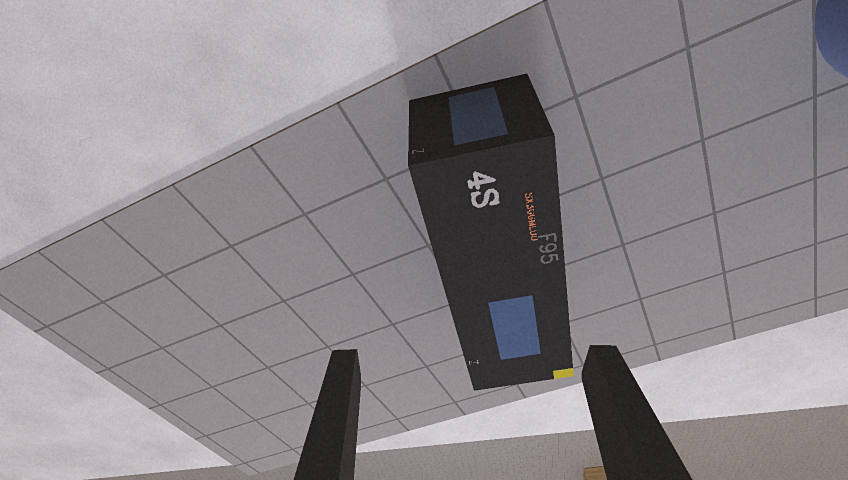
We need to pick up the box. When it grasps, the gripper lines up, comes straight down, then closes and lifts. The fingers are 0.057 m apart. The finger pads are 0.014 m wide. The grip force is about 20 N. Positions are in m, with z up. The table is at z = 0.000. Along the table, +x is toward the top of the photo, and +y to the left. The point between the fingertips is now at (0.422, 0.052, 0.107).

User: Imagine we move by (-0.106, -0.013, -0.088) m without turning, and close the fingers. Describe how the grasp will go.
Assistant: A finger catches its edge, and pushes it aside.

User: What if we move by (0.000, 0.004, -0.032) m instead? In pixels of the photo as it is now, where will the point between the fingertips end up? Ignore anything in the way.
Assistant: (451, 274)

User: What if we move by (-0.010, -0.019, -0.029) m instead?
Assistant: (523, 303)

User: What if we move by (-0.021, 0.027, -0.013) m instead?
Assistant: (375, 372)
